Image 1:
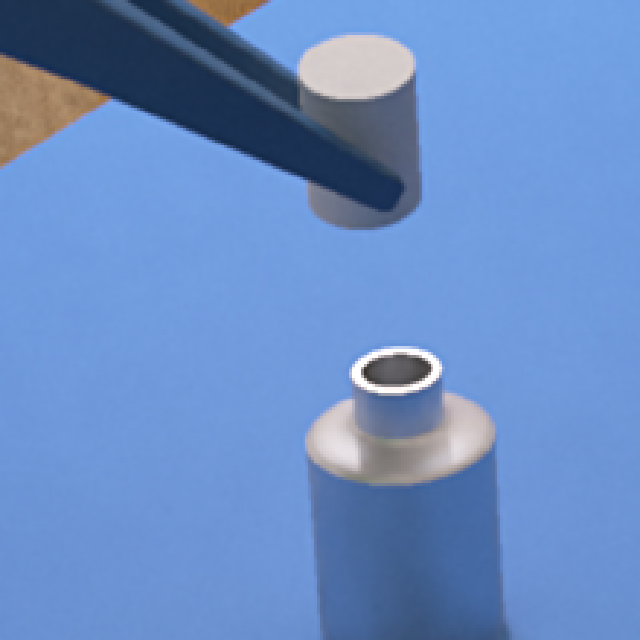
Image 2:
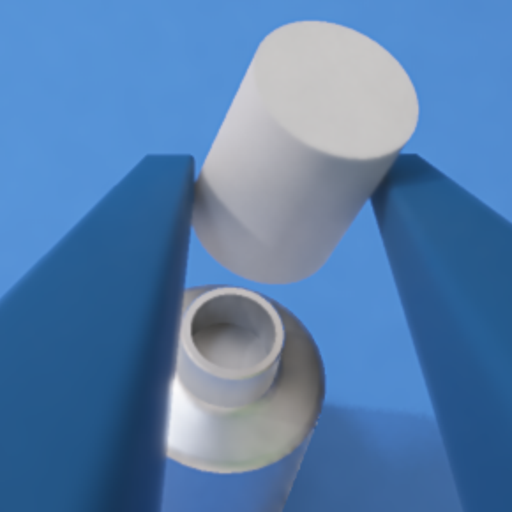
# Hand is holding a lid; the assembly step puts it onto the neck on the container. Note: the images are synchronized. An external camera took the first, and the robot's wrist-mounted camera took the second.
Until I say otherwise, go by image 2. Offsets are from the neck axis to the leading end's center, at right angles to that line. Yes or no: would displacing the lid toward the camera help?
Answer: No
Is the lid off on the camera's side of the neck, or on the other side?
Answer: the camera's side
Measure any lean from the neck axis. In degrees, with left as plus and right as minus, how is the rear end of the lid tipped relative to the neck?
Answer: -10°
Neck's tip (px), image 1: (396, 370)
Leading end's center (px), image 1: (365, 197)
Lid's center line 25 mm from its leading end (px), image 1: (357, 78)
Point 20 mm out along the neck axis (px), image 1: (390, 270)
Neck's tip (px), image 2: (233, 330)
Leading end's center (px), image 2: (262, 218)
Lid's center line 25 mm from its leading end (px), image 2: (329, 100)
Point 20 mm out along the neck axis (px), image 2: (250, 259)
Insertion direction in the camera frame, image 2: [-0.14, 0.64, 0.75]
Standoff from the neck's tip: 34.6 mm
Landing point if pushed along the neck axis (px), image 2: (230, 350)
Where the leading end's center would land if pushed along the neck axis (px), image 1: (377, 371)
